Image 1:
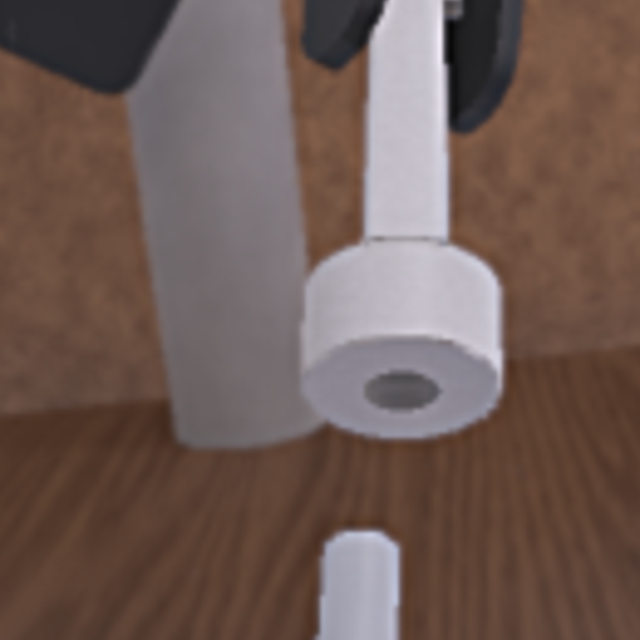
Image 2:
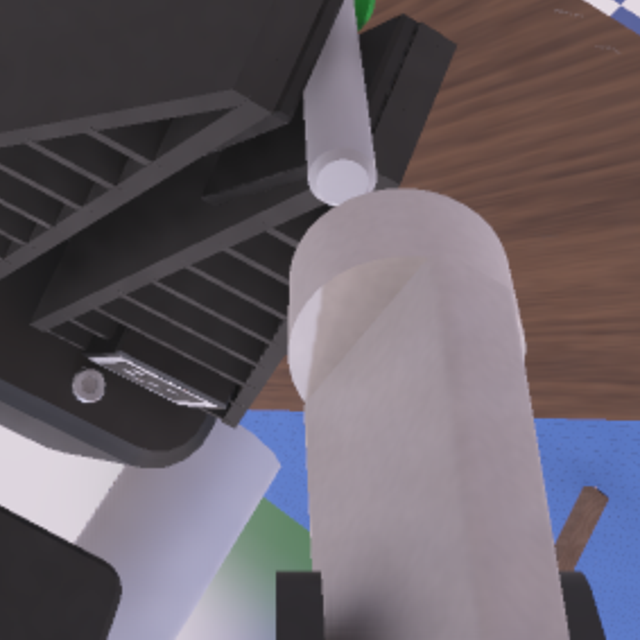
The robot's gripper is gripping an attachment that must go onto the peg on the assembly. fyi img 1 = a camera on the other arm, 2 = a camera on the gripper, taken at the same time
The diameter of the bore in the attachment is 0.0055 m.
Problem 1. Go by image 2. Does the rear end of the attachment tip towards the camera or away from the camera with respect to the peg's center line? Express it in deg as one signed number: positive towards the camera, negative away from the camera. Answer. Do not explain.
1
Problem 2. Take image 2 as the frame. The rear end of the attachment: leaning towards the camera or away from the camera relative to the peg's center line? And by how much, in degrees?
Towards, 1°
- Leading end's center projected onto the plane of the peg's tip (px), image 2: x=383, y=176
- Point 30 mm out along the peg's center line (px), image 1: x=381, y=182
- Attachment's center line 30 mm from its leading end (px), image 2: x=435, y=634
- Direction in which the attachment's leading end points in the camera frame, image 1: [-0.02, 0.92, -0.40]
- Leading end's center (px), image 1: x=401, y=391
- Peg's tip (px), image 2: x=342, y=182
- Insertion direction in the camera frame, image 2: [0.02, -0.46, 0.89]
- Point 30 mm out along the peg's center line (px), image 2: x=369, y=462
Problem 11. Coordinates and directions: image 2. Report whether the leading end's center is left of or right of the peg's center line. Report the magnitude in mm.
Right, 3.1 mm
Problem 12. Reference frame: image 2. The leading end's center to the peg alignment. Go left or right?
Left
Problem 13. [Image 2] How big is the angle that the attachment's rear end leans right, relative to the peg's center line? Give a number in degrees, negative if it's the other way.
-1
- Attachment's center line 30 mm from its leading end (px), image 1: x=403, y=65
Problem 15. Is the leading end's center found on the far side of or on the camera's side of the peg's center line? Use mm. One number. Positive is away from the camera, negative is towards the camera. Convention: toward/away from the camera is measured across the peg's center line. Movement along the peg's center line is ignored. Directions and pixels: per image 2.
-0.1
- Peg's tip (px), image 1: x=362, y=542
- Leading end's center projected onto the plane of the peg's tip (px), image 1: x=394, y=557
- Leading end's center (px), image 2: x=398, y=280
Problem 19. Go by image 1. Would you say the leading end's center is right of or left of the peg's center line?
Right
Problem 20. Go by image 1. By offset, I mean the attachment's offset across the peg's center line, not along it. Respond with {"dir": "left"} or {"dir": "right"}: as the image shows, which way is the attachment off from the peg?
{"dir": "right"}
